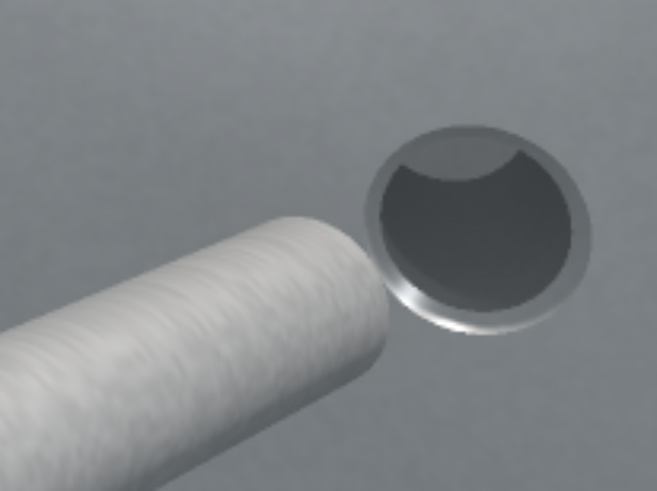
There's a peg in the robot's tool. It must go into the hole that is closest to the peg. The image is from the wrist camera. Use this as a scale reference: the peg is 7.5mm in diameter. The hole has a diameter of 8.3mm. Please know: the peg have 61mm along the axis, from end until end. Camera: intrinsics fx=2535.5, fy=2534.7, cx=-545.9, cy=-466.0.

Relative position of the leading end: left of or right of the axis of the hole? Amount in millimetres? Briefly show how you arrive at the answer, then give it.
Leading end at (313, 298), hole at (476, 229)
Gap along the axis ≈ 4.2 mm
Pushed straight in, it lands at (312, 266)
Its miss has a component of 167.1 px left
Scale that way ≈ 22.67 px/mm
Offset = 167.1 / 22.67 = 7.4 mm
Final answer: 7.4 mm left
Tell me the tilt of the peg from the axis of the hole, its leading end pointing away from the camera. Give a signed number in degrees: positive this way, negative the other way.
+8
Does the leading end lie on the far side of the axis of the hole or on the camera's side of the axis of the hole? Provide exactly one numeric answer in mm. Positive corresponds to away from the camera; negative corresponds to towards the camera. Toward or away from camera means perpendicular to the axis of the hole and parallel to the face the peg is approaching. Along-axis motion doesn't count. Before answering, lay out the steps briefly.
Leading end at (313, 298), hole at (476, 229)
Gap along the axis ≈ 4.2 mm
Pushed straight in, it lands at (312, 266)
Its miss has a component of 32.4 px away from the camera
Scale that way ≈ 21.18 px/mm
Offset = 32.4 / 21.18 = 1.5 mm
Final answer: +1.5
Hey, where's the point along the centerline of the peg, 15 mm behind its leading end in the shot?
(158, 373)
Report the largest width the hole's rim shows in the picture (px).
195
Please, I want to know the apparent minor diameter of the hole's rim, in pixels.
172
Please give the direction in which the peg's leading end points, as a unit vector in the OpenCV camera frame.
[0.68, 0.01, 0.73]
